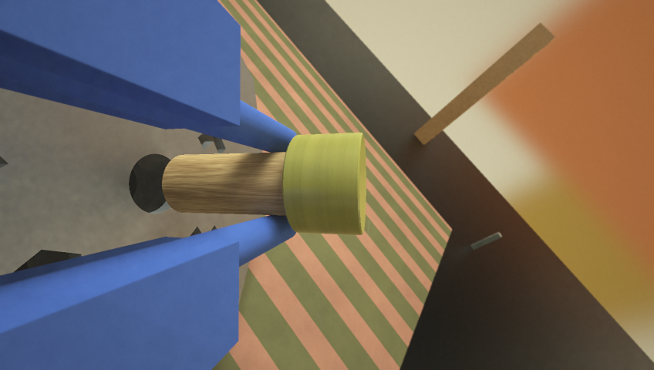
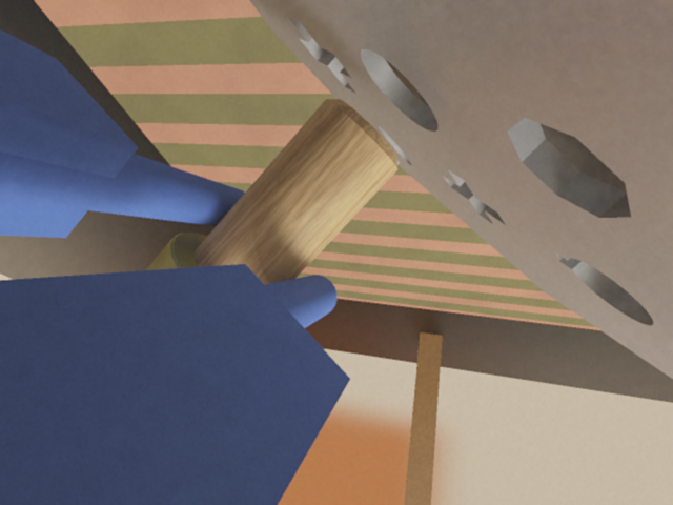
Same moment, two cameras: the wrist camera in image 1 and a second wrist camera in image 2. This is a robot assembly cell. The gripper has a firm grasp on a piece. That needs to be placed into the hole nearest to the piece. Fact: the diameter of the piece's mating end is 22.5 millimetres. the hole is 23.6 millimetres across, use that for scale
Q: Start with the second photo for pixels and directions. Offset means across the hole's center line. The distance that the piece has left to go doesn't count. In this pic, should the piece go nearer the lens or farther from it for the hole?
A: Nearer

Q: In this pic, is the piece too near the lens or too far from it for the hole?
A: Too far
